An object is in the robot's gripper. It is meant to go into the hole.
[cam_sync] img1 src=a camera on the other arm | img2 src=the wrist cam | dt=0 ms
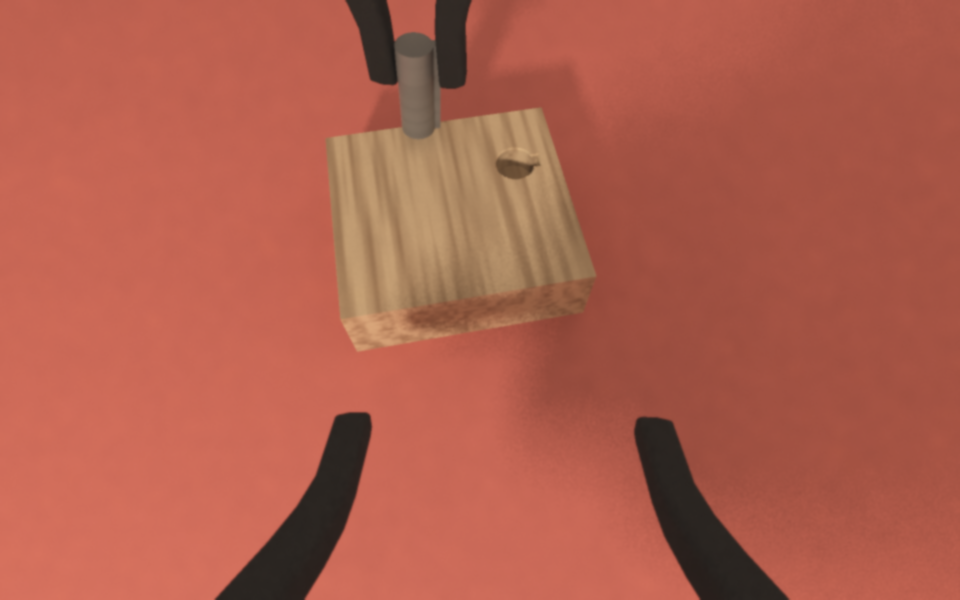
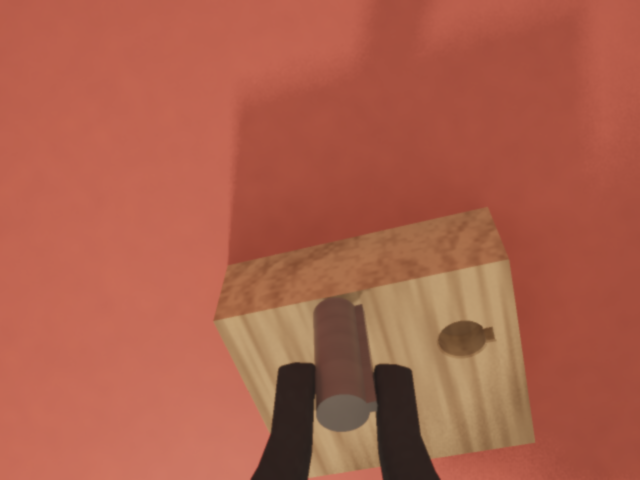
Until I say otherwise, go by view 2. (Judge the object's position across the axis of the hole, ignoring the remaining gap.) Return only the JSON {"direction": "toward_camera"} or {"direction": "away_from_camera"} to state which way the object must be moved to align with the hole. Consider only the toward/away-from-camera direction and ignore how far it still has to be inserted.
{"direction": "away_from_camera"}

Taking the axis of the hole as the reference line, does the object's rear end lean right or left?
right

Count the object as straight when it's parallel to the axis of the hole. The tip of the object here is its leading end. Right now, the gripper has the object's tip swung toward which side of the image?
Left
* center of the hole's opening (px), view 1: (515, 163)
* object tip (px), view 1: (418, 127)
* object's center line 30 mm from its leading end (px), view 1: (413, 45)
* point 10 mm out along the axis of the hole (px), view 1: (516, 140)
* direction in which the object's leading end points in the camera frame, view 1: [-0.05, 0.48, 0.88]
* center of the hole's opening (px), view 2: (462, 339)
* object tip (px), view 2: (335, 315)
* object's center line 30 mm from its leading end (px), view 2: (342, 413)
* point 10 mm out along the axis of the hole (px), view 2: (470, 369)
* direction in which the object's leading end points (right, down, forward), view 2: [-0.03, -0.53, 0.85]
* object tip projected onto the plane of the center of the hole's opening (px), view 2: (335, 307)
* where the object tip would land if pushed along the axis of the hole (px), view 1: (419, 133)

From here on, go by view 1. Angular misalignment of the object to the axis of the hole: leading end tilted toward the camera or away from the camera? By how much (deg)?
toward, 1 deg

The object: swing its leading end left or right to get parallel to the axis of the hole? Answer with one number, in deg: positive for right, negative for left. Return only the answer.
3

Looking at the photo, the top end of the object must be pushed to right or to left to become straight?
left
